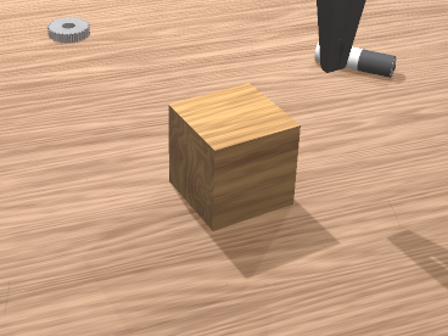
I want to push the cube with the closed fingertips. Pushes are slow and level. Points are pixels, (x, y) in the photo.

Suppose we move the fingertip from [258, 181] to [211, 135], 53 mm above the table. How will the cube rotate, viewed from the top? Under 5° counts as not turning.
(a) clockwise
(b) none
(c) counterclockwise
a
